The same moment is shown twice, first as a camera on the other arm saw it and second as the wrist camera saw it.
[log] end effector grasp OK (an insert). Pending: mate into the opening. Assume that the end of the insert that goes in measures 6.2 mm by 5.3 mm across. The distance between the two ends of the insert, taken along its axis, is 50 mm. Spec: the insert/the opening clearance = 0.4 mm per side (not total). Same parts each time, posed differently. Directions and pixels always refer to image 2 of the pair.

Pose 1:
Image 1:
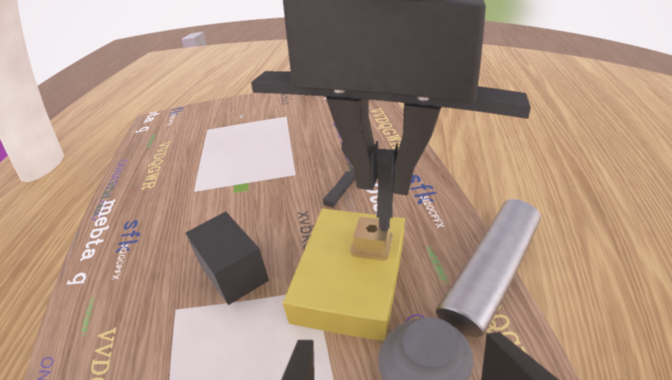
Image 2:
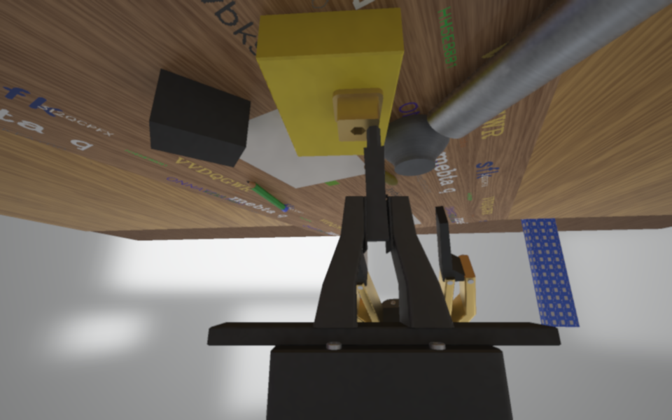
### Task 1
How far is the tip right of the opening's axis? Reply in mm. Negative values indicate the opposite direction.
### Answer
7
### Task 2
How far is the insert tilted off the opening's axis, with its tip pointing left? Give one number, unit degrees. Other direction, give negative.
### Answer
0
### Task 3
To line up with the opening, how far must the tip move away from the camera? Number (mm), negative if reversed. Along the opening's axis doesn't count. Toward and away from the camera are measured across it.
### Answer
1
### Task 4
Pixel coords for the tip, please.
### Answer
(373, 129)
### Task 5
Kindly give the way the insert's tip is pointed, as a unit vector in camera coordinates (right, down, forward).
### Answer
[0.00, -0.96, 0.27]
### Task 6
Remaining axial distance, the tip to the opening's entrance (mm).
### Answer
0 mm

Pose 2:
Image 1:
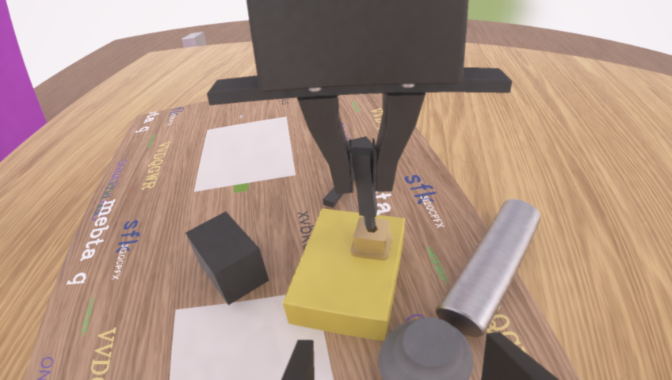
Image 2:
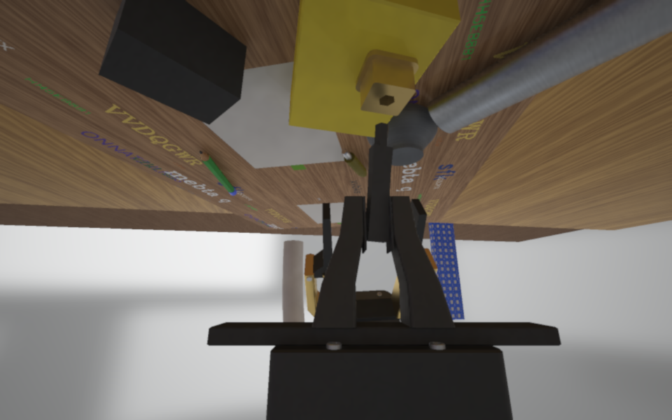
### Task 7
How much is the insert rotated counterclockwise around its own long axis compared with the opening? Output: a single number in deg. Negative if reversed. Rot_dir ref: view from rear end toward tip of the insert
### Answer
-1
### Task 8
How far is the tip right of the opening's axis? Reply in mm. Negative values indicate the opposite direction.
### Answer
-3
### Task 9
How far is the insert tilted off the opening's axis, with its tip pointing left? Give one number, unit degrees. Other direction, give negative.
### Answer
-6
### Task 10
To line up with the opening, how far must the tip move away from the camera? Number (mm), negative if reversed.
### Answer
-5
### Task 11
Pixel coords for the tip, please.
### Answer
(382, 125)
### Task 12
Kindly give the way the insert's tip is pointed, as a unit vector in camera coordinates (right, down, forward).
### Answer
[0.08, -0.98, 0.17]
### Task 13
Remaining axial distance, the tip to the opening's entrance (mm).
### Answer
8 mm
